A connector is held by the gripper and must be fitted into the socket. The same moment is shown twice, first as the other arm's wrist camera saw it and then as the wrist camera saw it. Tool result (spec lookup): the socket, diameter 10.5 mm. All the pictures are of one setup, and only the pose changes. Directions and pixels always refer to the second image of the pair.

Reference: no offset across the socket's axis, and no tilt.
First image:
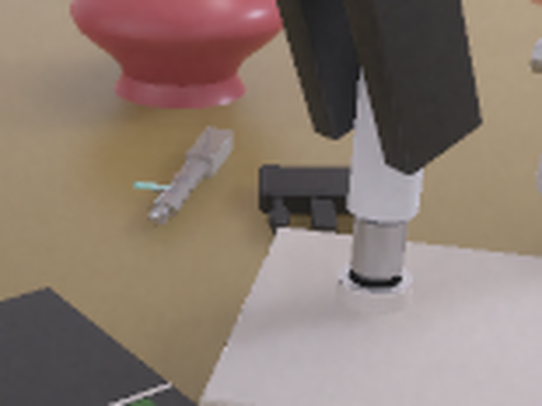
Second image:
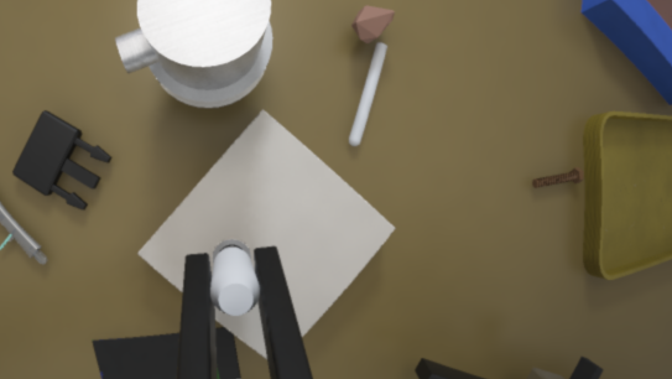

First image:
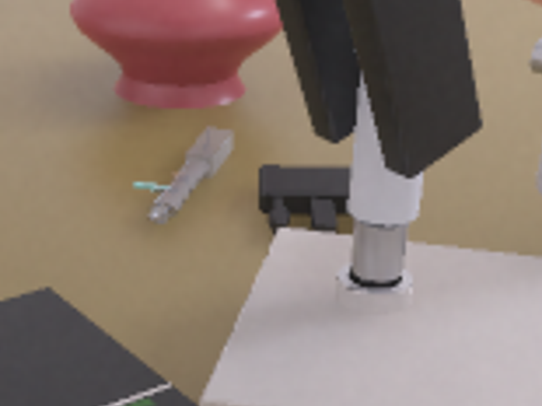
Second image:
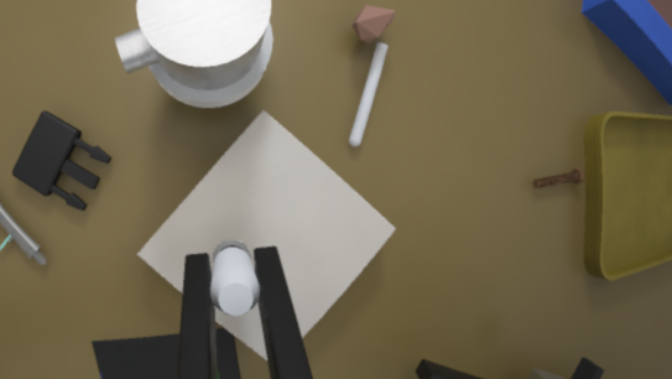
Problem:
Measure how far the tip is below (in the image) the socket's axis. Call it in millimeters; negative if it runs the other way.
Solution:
-0.1
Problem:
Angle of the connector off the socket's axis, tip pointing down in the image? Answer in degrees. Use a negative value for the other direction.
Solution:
0
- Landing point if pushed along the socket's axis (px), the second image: (231, 258)

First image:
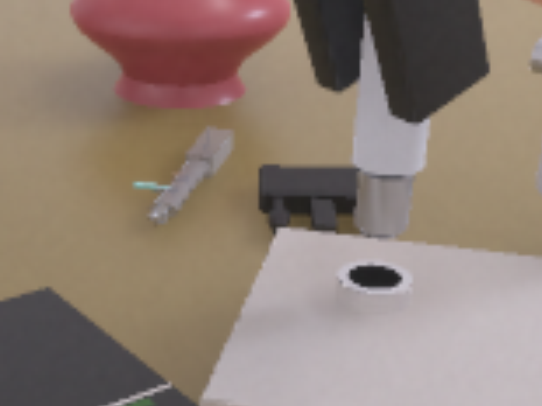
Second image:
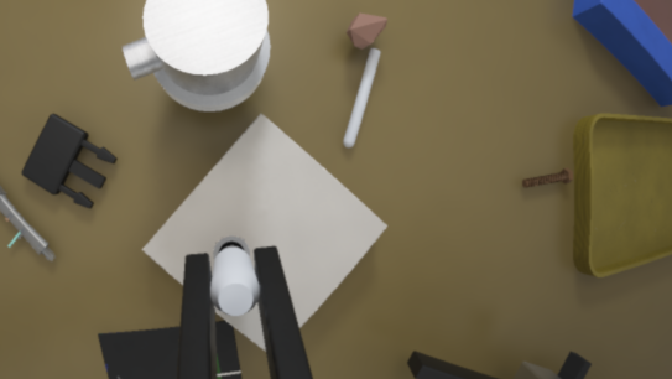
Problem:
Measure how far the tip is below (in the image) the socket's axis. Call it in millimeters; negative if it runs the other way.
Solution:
0.0
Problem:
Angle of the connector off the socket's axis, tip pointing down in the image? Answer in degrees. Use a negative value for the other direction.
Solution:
0
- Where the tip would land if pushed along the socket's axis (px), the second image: (231, 253)

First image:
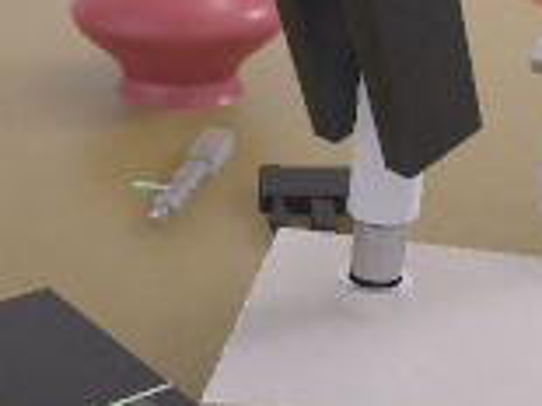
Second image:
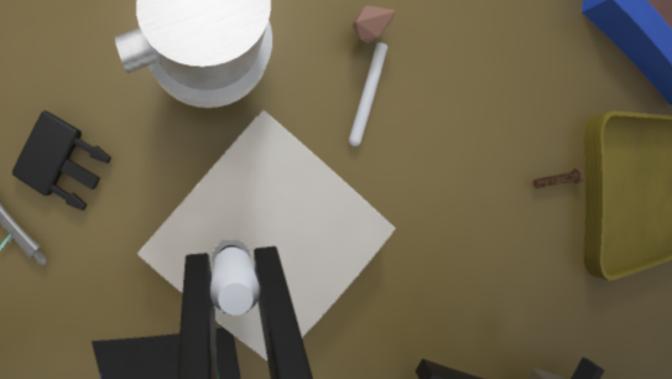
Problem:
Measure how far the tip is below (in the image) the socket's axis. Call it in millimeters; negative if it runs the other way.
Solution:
0.1
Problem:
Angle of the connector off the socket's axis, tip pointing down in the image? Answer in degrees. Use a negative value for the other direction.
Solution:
0
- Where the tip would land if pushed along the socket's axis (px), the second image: (232, 258)

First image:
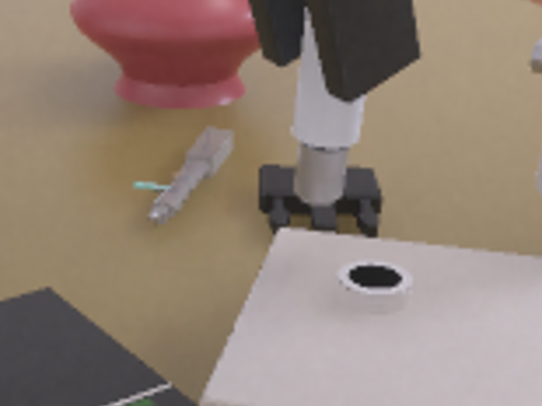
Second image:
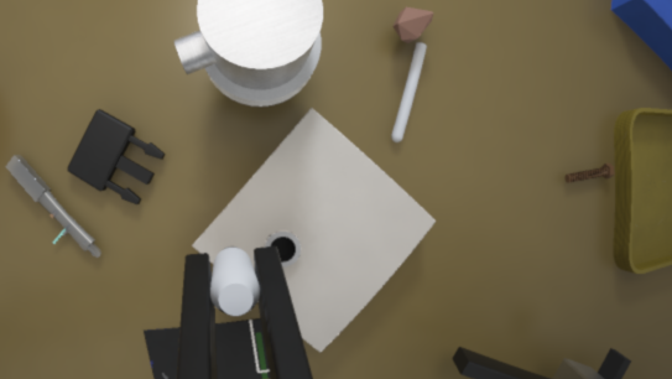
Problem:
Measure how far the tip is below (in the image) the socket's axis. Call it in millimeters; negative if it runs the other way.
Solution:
1.8
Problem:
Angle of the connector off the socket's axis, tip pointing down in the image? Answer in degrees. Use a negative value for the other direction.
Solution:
1
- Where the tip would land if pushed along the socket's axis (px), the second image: (233, 253)

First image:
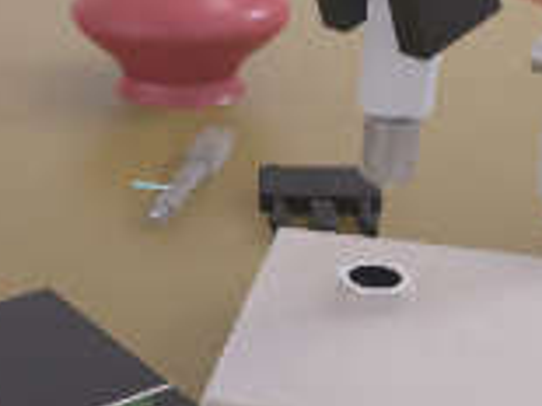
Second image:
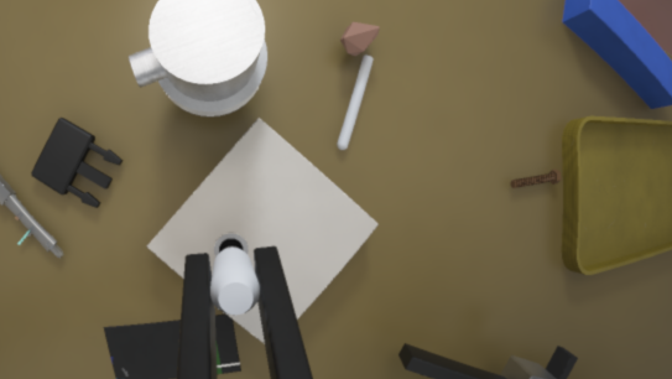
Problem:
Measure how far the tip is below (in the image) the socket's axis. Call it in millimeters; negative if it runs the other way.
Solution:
-0.1
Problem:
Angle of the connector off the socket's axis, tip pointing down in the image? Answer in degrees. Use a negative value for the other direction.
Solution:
1
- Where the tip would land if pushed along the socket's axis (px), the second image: (230, 250)
